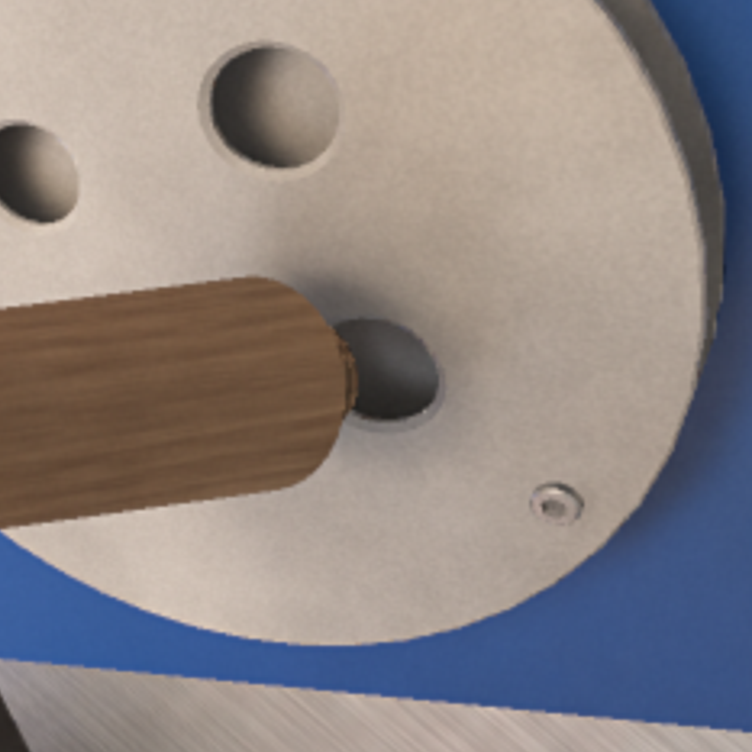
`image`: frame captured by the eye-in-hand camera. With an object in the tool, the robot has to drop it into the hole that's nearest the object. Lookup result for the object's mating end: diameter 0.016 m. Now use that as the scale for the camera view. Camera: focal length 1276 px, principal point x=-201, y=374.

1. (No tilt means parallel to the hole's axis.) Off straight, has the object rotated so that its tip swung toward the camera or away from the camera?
Away from the camera
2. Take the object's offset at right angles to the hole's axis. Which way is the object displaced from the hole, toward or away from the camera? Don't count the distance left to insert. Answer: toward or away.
toward
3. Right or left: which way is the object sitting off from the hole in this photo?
left
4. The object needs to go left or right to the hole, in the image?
Right
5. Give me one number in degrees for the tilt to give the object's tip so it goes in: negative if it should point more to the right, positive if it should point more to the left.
+28°
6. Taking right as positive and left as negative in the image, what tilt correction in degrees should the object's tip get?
-28°
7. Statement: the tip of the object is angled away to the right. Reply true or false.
true
